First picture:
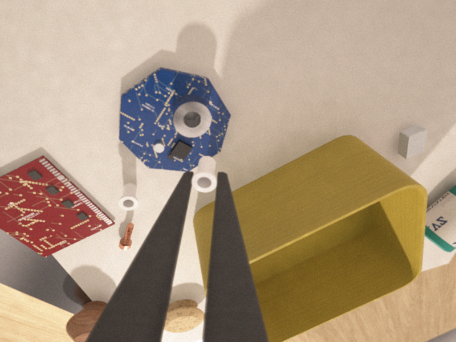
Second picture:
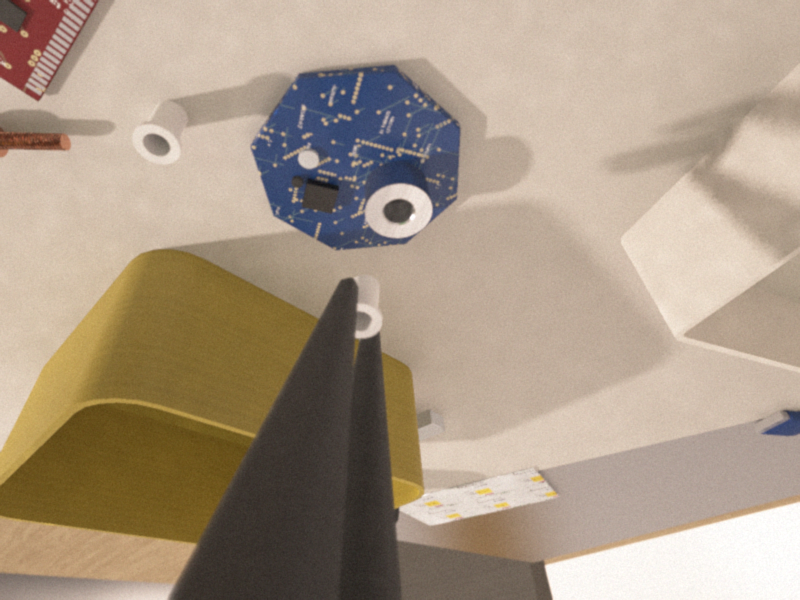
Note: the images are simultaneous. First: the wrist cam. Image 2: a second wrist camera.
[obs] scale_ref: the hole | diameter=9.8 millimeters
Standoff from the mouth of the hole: 24.7 mm
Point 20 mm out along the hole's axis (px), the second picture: [403, 255]
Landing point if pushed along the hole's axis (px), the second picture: [363, 233]

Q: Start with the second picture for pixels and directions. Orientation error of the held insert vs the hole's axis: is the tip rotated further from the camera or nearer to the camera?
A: Further
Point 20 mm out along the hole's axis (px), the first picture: [197, 136]
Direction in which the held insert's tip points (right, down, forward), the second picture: [0.02, -0.59, 0.81]
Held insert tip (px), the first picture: [207, 163]
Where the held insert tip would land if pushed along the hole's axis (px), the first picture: [200, 141]
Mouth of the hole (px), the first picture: [192, 120]
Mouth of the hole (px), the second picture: [398, 212]
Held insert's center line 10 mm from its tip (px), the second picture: [362, 307]

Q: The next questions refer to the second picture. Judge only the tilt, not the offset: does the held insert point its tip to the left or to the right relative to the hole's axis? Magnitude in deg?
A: Right, 5 degrees

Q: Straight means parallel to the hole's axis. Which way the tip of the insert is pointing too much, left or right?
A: It points too much to the right.
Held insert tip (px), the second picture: [364, 287]

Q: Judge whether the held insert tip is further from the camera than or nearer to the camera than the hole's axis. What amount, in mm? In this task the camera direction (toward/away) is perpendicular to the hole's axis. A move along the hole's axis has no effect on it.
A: Further, 7.7 mm

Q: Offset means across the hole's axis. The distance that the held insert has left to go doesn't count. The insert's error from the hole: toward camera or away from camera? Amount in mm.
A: Away from camera, 7.7 mm.
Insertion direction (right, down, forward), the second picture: [-0.07, -0.76, 0.65]

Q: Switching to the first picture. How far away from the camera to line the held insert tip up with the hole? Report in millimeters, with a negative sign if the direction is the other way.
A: -14.4
